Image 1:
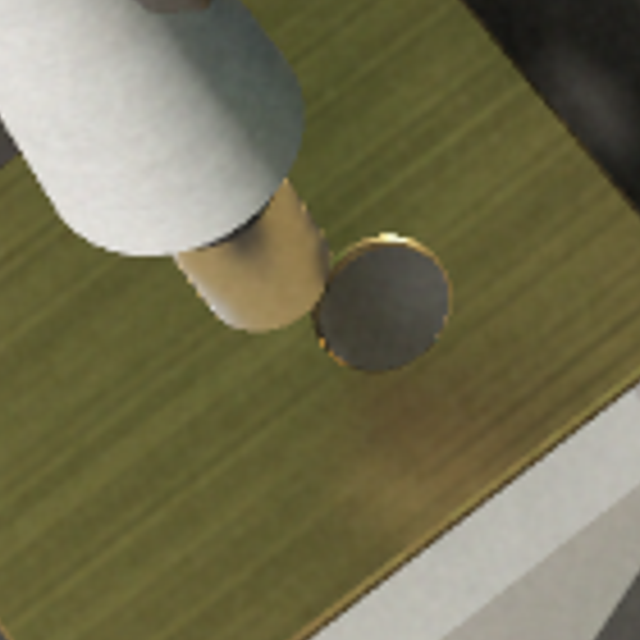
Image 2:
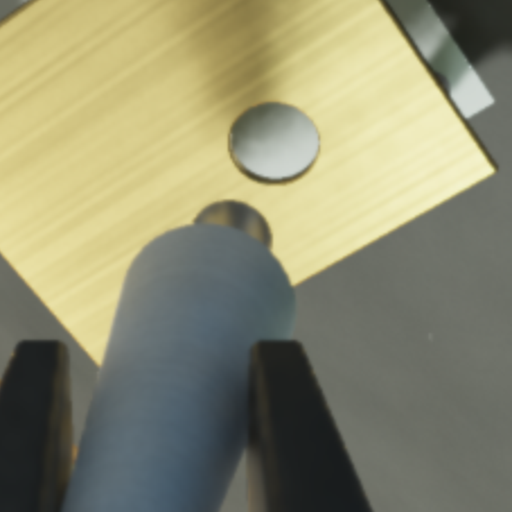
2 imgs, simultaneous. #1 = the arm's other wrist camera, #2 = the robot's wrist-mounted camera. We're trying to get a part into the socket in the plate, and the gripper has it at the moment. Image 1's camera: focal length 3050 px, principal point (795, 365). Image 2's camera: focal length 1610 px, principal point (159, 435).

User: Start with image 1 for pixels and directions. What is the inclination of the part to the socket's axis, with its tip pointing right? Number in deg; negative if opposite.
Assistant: 2
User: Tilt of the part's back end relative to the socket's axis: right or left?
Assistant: Left
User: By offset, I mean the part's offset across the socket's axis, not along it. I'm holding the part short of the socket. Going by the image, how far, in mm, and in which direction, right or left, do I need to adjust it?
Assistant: 3 mm, right
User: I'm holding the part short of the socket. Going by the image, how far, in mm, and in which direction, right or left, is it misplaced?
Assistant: 3 mm, left
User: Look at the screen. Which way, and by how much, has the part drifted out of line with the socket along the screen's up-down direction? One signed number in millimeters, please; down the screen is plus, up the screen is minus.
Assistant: +3 mm
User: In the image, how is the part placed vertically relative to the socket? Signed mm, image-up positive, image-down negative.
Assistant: -3 mm
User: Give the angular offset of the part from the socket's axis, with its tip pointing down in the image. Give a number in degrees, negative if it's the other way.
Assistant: 9
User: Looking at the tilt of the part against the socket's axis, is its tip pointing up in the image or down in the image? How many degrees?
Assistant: Down, 9°
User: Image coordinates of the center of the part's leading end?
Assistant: (269, 274)
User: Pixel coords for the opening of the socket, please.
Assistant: (381, 303)
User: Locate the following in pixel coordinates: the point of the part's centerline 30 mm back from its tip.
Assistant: (106, 38)
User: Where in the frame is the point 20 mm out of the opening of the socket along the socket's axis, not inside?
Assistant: (301, 206)
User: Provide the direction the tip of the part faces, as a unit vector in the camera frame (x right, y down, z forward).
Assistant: [0.17, 0.44, 0.88]
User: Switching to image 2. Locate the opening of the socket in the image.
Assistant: (273, 144)
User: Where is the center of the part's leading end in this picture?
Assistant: (231, 238)
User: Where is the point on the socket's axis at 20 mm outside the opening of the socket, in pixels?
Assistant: (260, 230)
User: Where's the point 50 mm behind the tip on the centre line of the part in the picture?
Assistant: (155, 462)
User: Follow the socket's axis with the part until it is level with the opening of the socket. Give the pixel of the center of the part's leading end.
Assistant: (244, 168)
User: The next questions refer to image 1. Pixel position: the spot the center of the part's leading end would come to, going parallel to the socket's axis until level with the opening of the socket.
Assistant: (335, 348)
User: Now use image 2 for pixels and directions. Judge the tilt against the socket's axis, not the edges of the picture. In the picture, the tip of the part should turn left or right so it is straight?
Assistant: left
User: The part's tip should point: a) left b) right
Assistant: a
